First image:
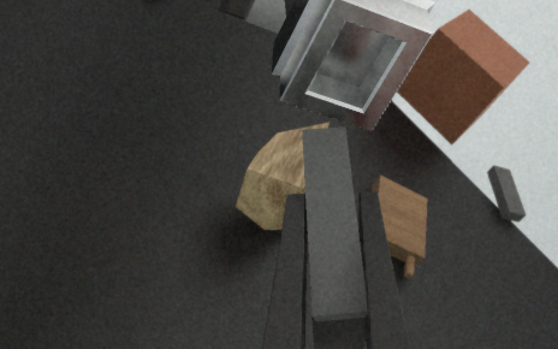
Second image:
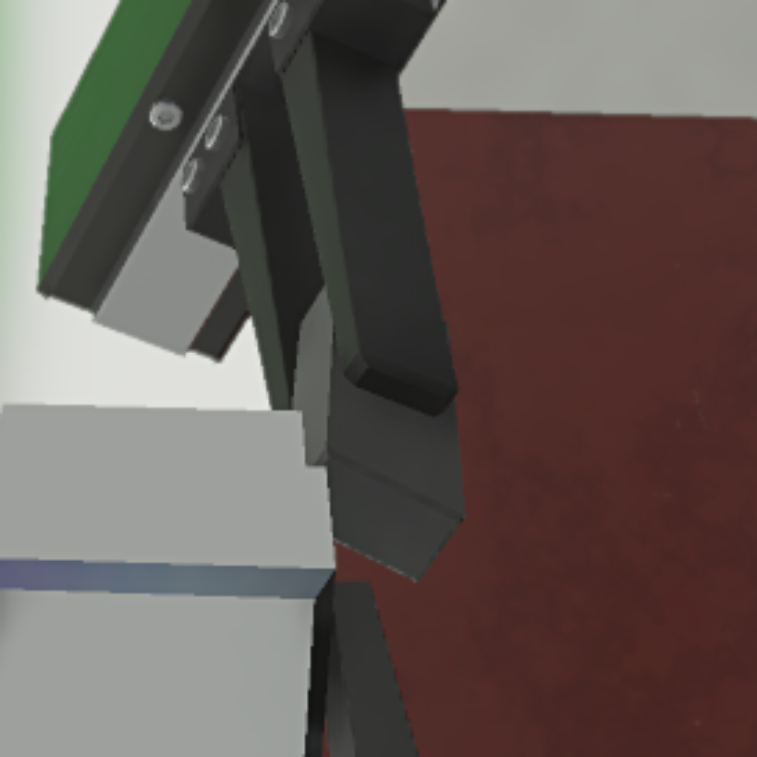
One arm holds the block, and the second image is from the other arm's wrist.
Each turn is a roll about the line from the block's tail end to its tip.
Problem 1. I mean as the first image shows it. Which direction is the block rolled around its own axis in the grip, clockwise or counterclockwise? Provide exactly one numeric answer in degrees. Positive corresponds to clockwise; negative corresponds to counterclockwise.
0
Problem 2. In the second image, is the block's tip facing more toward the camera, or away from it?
Toward
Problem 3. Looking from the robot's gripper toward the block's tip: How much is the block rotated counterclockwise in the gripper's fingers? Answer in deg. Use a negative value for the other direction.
0
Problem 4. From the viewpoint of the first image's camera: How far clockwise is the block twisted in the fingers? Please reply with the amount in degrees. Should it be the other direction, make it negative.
0
